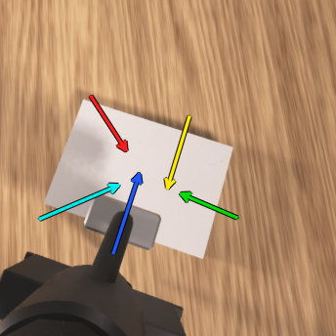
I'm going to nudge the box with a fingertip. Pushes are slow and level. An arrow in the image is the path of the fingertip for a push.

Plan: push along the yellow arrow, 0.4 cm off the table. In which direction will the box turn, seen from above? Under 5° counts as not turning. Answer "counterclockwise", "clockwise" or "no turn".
clockwise
